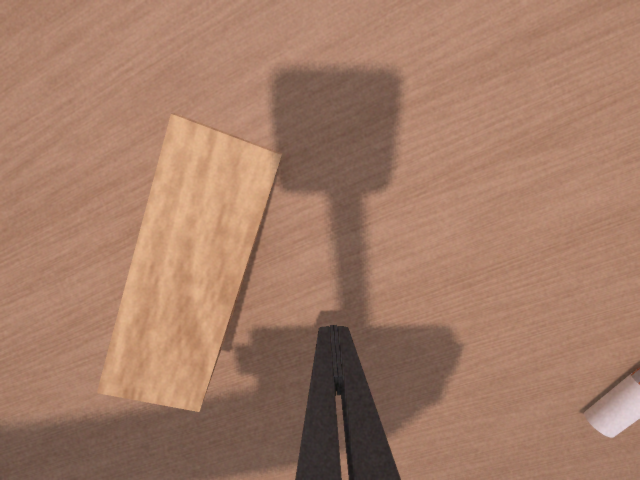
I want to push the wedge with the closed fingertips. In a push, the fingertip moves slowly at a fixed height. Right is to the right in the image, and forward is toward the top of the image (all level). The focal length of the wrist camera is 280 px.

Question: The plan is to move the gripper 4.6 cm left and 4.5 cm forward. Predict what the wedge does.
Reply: It slides, and turns counterclockwise by about 25° (seen from above).
